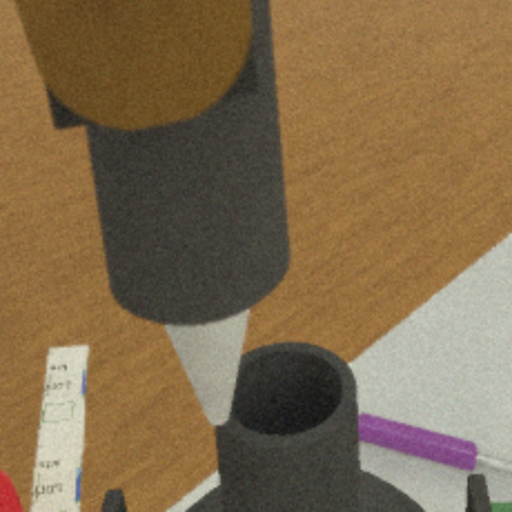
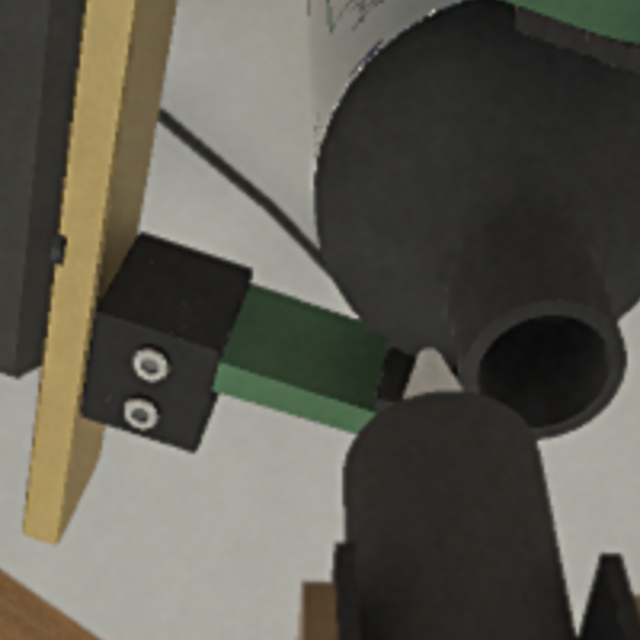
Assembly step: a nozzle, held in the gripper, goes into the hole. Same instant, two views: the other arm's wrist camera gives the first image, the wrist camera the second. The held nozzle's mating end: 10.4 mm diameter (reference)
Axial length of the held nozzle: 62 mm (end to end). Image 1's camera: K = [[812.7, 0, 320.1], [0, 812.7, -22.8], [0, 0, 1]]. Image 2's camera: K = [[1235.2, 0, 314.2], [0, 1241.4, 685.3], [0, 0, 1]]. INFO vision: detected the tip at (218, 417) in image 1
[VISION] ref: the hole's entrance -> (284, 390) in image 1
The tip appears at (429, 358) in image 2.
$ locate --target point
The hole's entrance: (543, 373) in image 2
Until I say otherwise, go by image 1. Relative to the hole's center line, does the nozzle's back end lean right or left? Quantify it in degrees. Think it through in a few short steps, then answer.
Tip at (218, 417)
30 mm back along its center line: (187, 143)
If it were straight, that would be at (194, 138)
The difference has a component of 6.9 px left
At about 11.24 px/mm, that's 6.9 / 11.24 = 0.6 mm
Its back end leans asin(0.6 / 30) = 1° that way, so its tip points right
Final answer: Left, 1°
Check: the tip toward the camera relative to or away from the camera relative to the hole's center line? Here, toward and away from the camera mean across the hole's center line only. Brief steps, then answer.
Image 1: tip at (218, 417), hole at (284, 390)
Image 2: tip at (429, 358), hole at (543, 373)
Let g be the gap along the axis, d the offset away from image 1's camera, and s the offset to the right in image 1
s ≈ -7.4 mm
In image 1 it looks -1.8 mm out along the axis: 0.76 g + 0.65 d + 0.03 s = -1.8
In image 2 it looks -9.9 mm across the axis (right is positive): 0.89 d - 0.45 s = -9.9
Solving: g = 10.6 mm, d = -14.9 mm
Final answer: Toward
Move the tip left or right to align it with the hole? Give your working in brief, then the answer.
Tip at (218, 417), hole at (284, 390)
Gap along the axis ≈ 10.6 mm
Pushed straight in, it lands at (226, 503)
Its miss has a component of 66.7 px left
Scale that way ≈ 9.02 px/mm
Offset = 66.7 / 9.02 = 7.4 mm
Final answer: Right
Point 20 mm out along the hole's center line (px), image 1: (275, 243)
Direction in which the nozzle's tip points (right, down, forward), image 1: [0.06, 0.96, 0.27]
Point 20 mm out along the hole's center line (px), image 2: (573, 498)
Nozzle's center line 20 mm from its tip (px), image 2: (443, 493)
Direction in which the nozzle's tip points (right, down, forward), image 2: [0.00, -0.74, 0.67]
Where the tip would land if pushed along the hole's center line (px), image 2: (420, 296)
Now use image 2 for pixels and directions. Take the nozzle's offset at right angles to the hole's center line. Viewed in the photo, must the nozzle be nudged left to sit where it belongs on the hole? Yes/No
No
